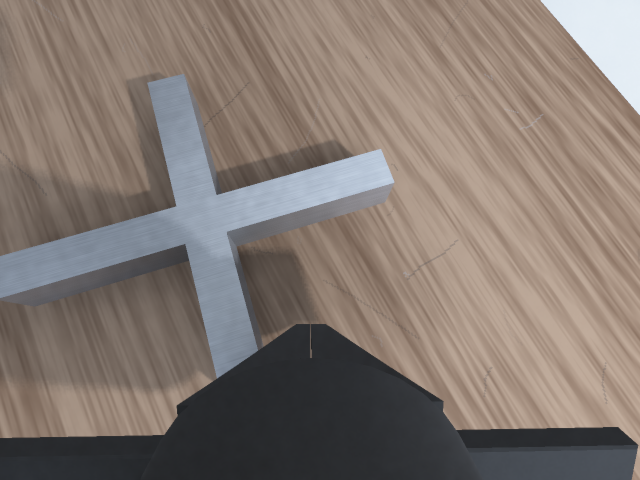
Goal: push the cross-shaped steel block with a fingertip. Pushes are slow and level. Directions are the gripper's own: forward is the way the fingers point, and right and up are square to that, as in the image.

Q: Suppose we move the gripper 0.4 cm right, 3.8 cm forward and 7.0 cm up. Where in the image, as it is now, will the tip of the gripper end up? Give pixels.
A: [320, 144]

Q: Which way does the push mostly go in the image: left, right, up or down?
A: up

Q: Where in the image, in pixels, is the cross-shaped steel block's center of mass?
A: [208, 227]

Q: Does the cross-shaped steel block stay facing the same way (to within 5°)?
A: No.

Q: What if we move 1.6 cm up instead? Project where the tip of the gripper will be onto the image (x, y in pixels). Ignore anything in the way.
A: [310, 293]
